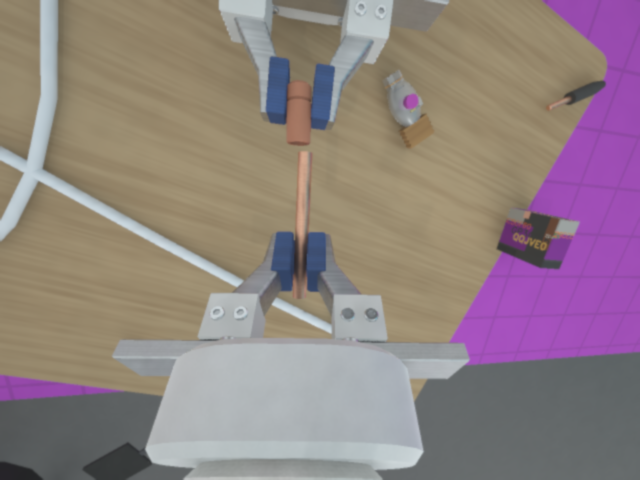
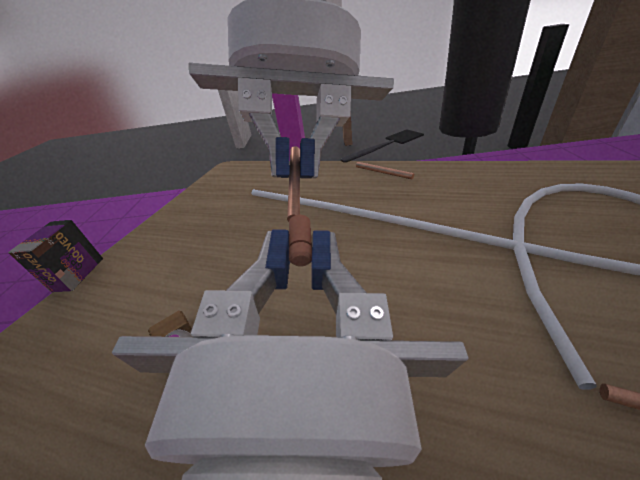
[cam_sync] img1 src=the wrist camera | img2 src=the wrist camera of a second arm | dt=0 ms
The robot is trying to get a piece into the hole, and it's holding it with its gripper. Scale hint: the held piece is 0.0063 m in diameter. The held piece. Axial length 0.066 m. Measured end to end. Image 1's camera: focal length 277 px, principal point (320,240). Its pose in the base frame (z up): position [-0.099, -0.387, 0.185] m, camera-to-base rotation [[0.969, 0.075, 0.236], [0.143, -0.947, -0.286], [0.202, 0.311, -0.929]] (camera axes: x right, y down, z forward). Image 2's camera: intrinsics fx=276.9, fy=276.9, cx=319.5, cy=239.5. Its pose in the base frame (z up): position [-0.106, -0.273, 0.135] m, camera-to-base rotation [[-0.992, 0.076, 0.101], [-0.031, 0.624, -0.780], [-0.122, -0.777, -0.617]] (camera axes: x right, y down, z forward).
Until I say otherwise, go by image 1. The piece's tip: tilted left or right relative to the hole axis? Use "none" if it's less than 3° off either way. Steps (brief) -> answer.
Tip at (305,152)
50 mm back along its center line: (300,263)
If it were straight, that would be at (303,264)
The difference has a component of 2.6 px left
At about 2.16 px/mm, that's 2.6 / 2.16 = 1.2 mm
Its tail end leans asin(1.2 / 50) = 1° that way, so its tip points right
Answer: none

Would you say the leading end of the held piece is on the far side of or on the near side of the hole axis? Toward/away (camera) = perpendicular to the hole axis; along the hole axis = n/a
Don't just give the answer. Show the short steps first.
Image 1: tip at (305,152), hole at (298,143)
Image 2: tip at (293,219), hole at (299,221)
Let g be the gap along the axis, d the offset away from image 1's camera, and s the offset to the right in image 1
s ≈ 3.0 mm
In image 1 it looks 3.6 mm out along the axis: 0.98 g + 0.2 d = 3.6
In image 2 it looks 1.4 mm out along the axis: 0.7 g - 0.71 d = 1.4
Solving: g = 3.4 mm, d = 1.4 mm
Answer: Far side

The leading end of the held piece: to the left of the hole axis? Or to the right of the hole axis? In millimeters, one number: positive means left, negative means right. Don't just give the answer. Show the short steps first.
Tip at (305,152), hole at (298,143)
Gap along the axis ≈ 3.4 mm
Pushed straight in, it lands at (305,144)
Its miss has a component of 7.0 px right
Scale that way ≈ 2.31 px/mm
Offset = 7.0 / 2.31 = 3.0 mm
Answer: -3.0
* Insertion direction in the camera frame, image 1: [0.03, -0.99, -0.13]
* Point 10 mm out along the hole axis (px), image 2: (299,208)
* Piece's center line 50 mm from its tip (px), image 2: (294,164)
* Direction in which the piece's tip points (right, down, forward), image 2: [0.05, 0.73, -0.68]
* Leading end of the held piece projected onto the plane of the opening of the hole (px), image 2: (293,224)

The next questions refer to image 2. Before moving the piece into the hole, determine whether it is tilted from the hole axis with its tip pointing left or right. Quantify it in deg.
Left, 1°
